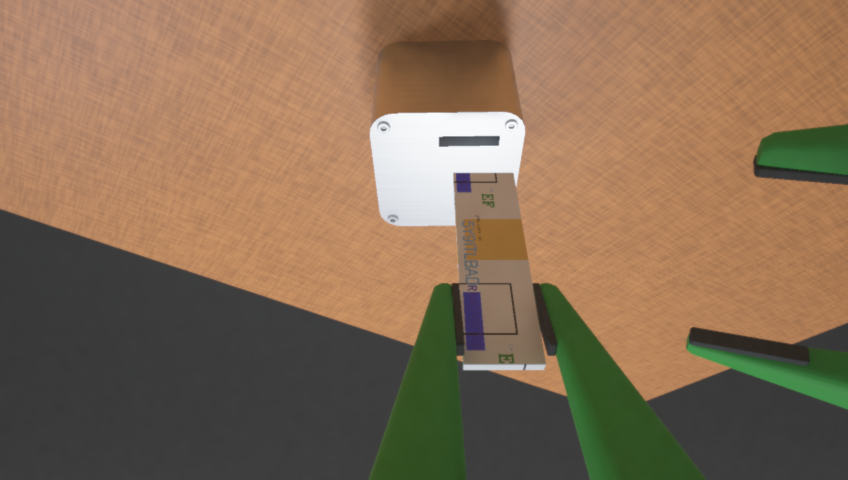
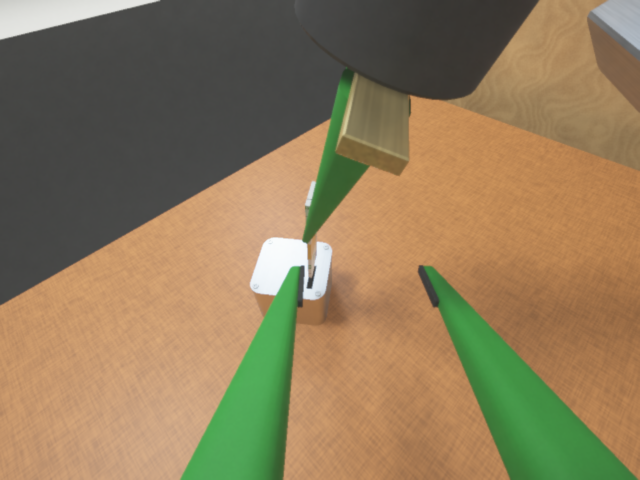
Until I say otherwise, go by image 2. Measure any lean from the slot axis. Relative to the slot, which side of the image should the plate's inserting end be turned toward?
Right

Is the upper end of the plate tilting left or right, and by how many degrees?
Right, 2 degrees

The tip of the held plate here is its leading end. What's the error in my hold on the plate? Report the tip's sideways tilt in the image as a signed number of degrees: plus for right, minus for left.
-2°

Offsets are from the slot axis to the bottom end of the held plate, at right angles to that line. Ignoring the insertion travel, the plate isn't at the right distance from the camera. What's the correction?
Move it farther from the camera.

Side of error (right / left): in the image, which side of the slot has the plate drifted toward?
Right
